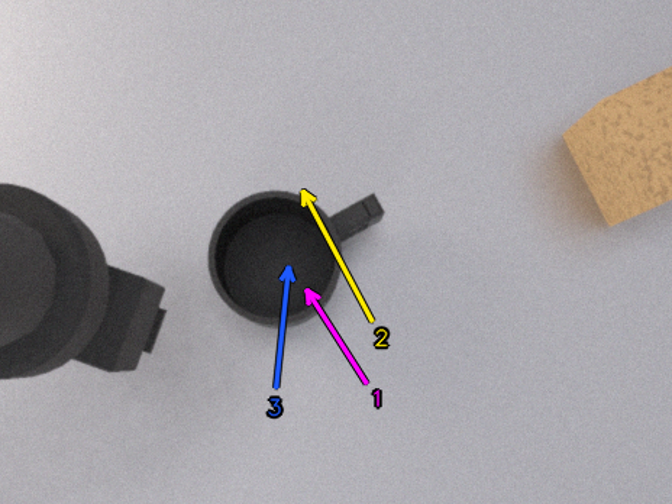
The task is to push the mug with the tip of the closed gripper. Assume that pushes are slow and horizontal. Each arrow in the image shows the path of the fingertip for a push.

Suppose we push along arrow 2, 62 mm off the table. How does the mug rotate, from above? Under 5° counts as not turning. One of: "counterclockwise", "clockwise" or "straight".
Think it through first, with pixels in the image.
The push goes from (371, 320) to (303, 191).
In the image, it goes mostly up.
The center of mass is at (287, 258). Projected to the push's height, it's at (286, 253).
The push's line passes right of the center of mass.
Pushing up, right of the center of mass, turns it counterclockwise.
Answer: counterclockwise
